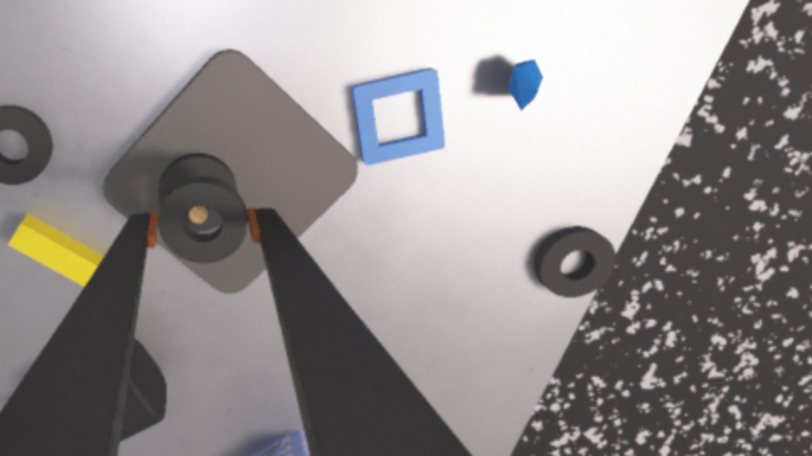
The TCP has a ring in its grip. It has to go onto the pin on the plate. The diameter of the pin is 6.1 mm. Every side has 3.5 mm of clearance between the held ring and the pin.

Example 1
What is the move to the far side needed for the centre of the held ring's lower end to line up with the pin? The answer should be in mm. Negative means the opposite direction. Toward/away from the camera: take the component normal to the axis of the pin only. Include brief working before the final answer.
Leading end at (203, 216), pin at (198, 214)
Gap along the axis ≈ 1.7 mm
Pushed straight on, it lands at (203, 214)
Its miss has a component of 0.2 px to the near side
Scale that way ≈ 2.76 px/mm
Offset = 0.2 / 2.76 = 0.1 mm
Answer: 0.1
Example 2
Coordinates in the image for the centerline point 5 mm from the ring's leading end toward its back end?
(202, 222)
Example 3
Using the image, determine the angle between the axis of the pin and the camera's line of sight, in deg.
22
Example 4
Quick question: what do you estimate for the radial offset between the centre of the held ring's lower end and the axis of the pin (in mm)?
1.8
